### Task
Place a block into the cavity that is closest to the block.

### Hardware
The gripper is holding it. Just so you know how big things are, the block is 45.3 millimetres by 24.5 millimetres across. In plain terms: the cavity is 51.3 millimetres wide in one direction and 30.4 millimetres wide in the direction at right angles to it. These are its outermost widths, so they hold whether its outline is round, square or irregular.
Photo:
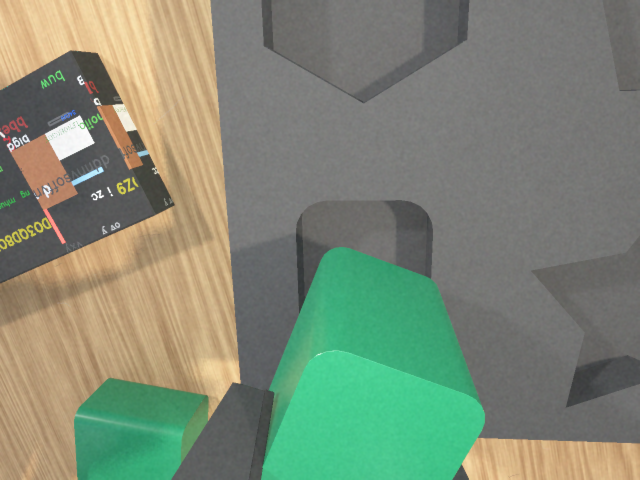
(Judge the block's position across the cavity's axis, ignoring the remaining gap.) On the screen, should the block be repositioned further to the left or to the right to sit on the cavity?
It should be repositioned further to the right.
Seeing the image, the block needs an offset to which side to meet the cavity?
The right
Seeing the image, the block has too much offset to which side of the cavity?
The left
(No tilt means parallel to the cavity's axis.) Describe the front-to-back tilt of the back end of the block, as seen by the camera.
Leaning away from the camera
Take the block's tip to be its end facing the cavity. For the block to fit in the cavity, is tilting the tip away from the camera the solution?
Yes
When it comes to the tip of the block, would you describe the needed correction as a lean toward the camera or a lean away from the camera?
Away
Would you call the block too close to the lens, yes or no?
No
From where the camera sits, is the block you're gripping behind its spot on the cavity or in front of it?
Behind
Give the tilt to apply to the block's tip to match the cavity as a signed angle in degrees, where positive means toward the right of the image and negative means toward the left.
+2°
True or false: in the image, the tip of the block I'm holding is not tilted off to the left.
False
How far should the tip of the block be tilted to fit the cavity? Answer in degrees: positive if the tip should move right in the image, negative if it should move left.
+2°
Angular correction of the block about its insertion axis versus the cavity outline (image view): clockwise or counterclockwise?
counterclockwise
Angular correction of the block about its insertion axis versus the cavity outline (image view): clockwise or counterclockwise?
counterclockwise
